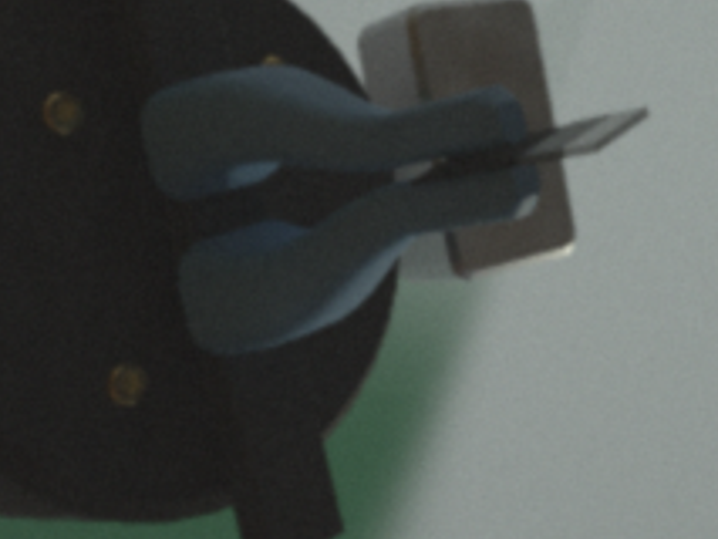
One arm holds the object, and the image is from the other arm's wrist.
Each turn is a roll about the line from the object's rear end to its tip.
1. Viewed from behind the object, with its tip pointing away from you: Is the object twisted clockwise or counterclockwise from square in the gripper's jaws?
Clockwise
